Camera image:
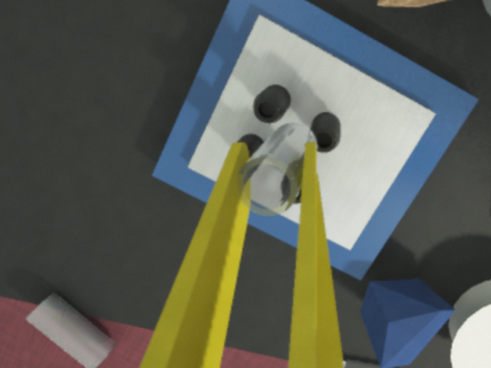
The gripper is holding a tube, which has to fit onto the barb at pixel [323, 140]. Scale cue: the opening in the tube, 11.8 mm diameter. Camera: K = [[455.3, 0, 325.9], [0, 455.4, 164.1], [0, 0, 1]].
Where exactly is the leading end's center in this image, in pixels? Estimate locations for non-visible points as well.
(293, 145)
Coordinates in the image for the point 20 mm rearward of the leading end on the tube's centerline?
(281, 164)
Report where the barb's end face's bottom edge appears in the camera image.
(323, 153)
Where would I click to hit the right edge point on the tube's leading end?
(317, 146)
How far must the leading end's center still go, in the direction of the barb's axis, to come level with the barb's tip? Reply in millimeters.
Unclear from nearly end-on: probably 4 to 20 mm. A look from the side would help.
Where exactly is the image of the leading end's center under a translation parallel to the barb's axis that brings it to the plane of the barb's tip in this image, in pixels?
(296, 139)
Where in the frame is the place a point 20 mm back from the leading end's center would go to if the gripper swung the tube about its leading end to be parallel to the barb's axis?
(286, 164)
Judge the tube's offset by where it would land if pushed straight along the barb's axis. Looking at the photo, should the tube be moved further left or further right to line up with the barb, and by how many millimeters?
Further right, 9.3 mm
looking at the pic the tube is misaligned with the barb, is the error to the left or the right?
to the left
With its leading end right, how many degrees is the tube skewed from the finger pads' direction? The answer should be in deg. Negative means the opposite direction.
+6
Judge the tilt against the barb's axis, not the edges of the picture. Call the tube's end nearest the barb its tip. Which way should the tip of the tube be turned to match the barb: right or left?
Left
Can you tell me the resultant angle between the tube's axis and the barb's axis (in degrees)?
4°
